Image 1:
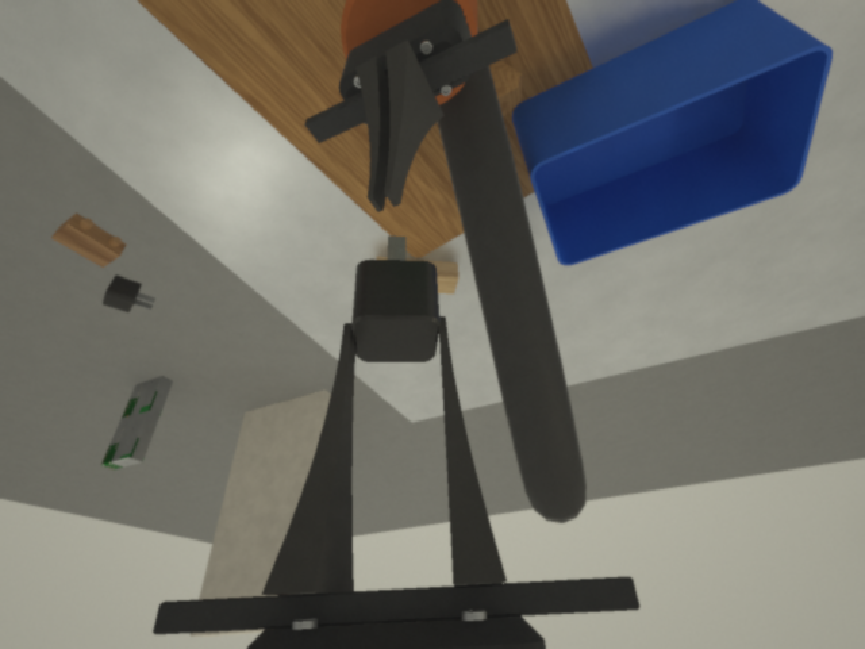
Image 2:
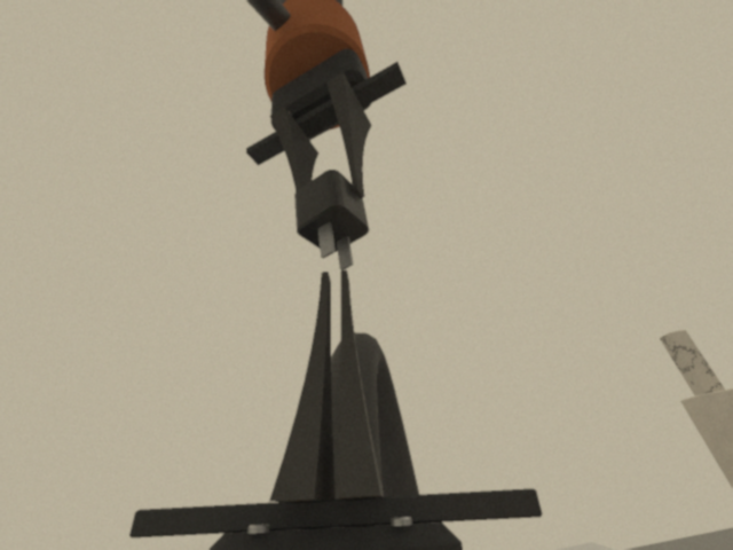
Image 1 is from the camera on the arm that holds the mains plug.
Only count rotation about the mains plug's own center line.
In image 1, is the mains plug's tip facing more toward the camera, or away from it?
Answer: away
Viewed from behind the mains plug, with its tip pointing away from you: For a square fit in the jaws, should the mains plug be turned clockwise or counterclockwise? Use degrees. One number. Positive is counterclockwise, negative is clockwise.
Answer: 8
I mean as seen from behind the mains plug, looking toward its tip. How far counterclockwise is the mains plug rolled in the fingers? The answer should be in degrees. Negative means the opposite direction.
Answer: -8
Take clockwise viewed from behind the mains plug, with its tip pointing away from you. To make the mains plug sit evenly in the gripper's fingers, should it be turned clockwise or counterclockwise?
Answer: counterclockwise
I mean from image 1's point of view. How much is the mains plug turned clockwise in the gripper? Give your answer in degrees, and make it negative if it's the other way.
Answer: 8
